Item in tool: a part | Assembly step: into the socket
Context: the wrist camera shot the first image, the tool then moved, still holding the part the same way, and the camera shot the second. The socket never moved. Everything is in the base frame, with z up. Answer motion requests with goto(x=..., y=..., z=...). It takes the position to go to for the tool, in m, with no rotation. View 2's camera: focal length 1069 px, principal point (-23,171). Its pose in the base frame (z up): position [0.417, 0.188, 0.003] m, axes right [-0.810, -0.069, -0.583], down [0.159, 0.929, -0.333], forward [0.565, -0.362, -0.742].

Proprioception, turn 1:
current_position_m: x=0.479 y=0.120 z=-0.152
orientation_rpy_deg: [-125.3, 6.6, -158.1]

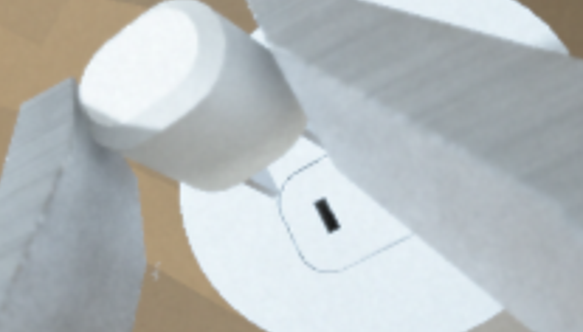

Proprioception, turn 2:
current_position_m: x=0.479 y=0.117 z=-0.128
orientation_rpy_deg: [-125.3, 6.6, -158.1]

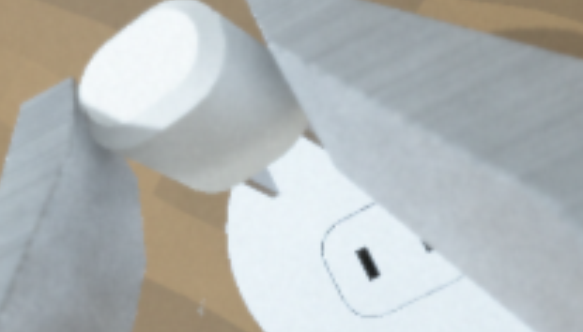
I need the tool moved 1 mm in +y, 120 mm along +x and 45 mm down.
goto(x=0.599, y=0.118, z=-0.173)
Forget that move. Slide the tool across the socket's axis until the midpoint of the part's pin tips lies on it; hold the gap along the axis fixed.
goto(x=0.479, y=0.116, z=-0.128)
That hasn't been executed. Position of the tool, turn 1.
x=0.479 y=0.120 z=-0.152
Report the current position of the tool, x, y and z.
x=0.479 y=0.117 z=-0.128
